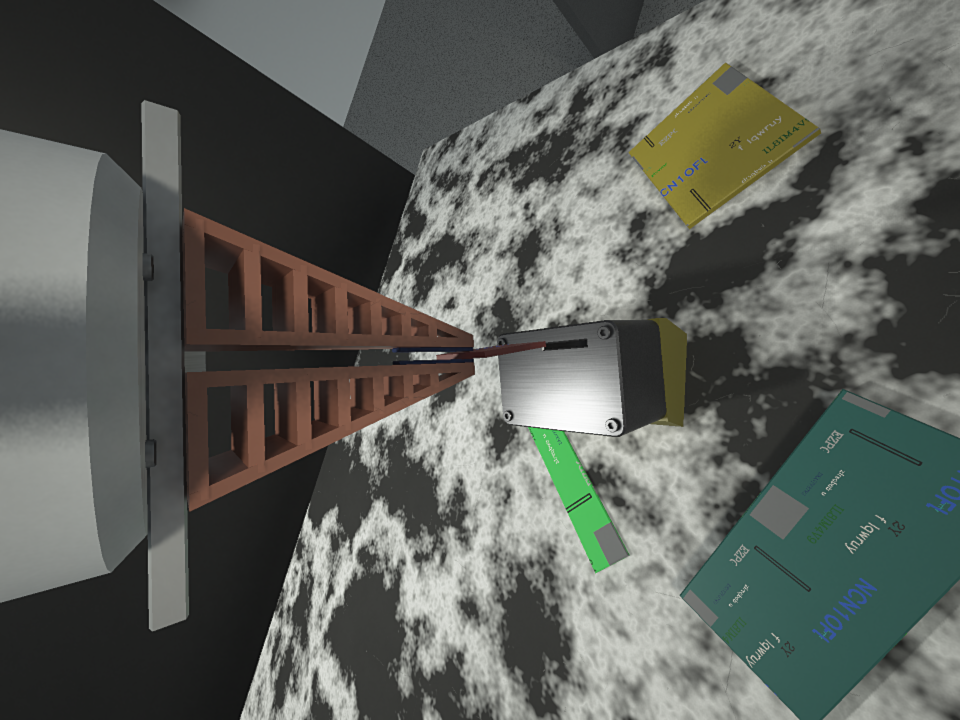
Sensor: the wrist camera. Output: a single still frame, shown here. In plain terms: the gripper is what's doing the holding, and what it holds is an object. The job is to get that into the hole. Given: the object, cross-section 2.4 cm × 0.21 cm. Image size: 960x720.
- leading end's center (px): (520, 346)
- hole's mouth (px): (563, 345)
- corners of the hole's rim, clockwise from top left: (542, 344), (585, 340), (586, 346), (543, 349)
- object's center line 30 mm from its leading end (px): (463, 355)
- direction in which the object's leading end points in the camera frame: [0.71, -0.12, 0.70]
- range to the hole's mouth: 18.7 cm
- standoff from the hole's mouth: 4.2 cm
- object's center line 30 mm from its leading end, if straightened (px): (460, 350)
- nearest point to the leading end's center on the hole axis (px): (502, 350)
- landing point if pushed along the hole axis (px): (581, 341)

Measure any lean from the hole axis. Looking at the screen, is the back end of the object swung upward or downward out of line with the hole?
downward

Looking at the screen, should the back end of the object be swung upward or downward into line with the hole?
upward

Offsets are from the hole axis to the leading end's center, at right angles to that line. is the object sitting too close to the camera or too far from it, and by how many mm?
too close to the camera, 10 mm

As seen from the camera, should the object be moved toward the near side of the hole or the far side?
far

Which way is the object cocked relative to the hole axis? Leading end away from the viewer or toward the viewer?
away

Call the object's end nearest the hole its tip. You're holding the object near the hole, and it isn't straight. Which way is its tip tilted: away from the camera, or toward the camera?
away

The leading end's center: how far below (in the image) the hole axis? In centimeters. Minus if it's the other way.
-0.1
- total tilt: 4°
